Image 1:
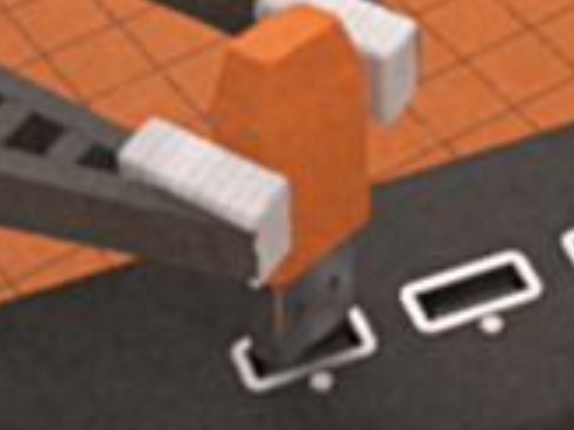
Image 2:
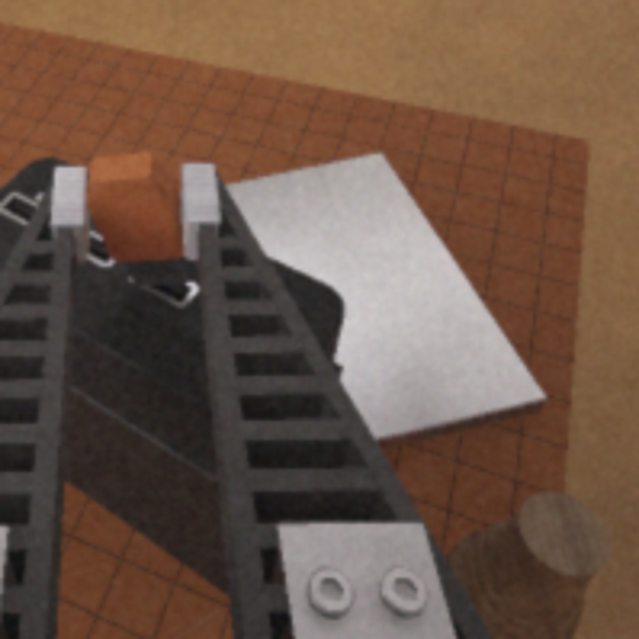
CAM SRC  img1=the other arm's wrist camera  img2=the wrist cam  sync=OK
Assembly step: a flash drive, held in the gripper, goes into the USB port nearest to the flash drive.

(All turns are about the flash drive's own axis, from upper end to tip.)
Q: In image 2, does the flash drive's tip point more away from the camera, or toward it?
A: away

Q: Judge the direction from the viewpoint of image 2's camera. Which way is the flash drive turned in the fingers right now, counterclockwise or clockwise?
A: clockwise
